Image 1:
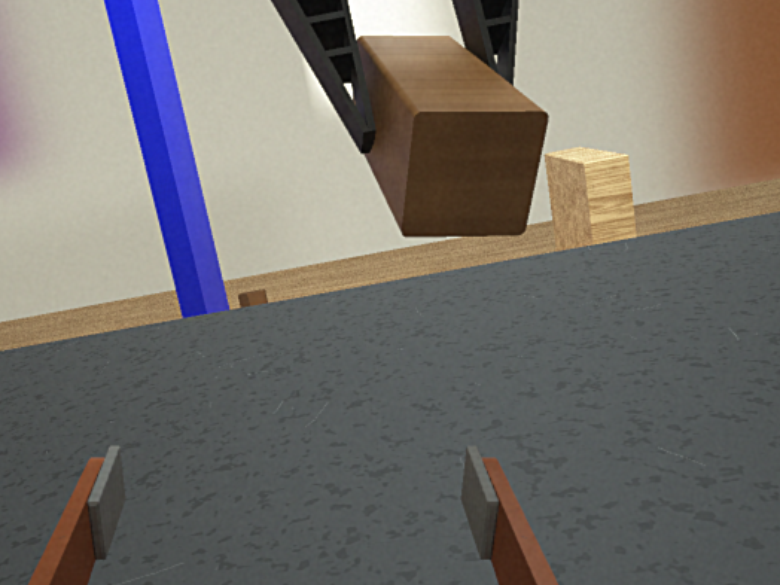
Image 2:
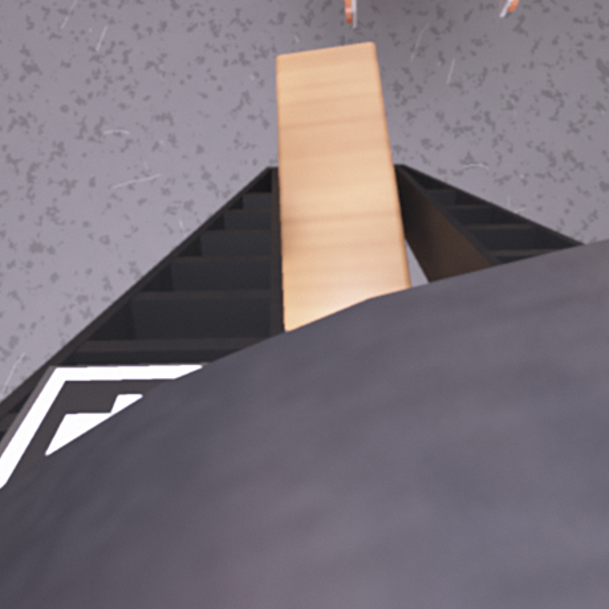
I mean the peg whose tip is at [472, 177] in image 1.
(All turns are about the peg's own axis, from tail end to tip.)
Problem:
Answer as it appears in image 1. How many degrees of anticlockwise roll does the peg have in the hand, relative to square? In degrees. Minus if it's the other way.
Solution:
-11

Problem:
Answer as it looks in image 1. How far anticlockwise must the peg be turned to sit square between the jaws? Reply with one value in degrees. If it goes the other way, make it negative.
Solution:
11
